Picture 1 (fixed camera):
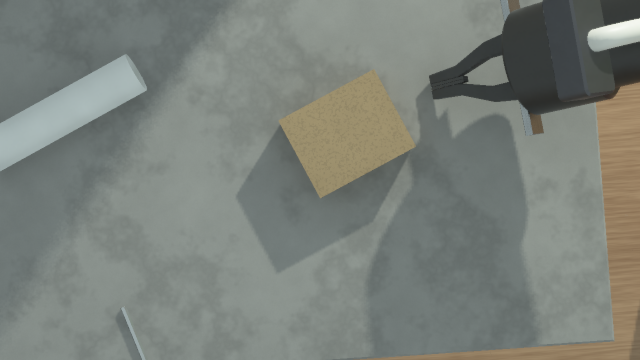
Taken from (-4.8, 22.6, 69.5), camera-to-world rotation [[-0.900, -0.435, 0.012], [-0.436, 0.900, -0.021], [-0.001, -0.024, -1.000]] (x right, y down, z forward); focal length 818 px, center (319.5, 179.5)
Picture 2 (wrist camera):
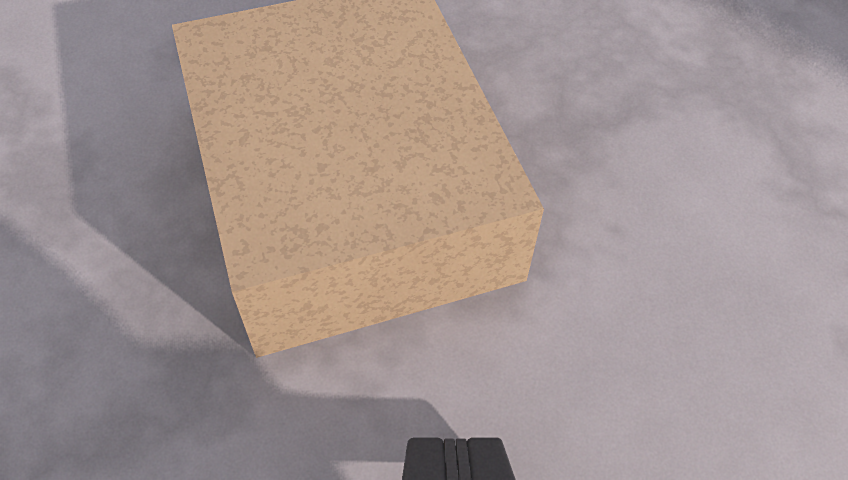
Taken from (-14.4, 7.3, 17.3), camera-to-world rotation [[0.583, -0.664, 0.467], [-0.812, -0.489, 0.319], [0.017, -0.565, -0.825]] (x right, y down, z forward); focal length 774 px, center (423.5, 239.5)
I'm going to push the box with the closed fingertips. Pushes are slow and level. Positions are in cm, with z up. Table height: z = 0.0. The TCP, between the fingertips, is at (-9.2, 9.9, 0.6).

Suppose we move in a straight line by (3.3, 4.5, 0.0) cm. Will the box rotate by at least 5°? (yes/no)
no

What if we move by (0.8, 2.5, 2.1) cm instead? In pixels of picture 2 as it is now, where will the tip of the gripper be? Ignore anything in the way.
(384, 324)
